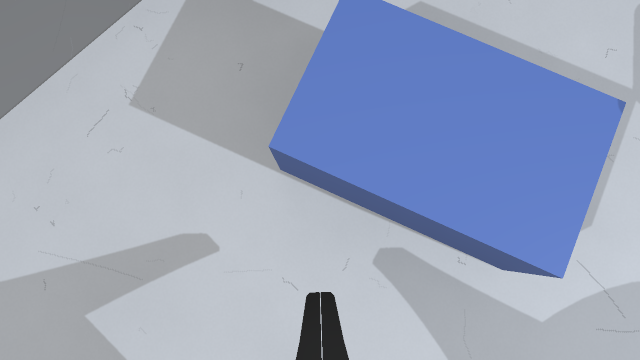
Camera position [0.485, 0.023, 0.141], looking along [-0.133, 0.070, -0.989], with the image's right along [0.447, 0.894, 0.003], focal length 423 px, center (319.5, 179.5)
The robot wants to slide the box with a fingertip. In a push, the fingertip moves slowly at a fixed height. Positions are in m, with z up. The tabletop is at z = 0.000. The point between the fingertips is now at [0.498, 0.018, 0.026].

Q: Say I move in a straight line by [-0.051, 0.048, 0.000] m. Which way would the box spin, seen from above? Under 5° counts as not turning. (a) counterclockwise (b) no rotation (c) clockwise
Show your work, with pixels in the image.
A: The push goes from [320, 296] to [389, 57].
In the image, it goes mostly up.
The center of mass is at [431, 140]. Projected to the push's height, it's at [439, 132].
The push's line passes left of the center of mass.
Pushing up, left of the center of mass, turns it clockwise.
Answer: c
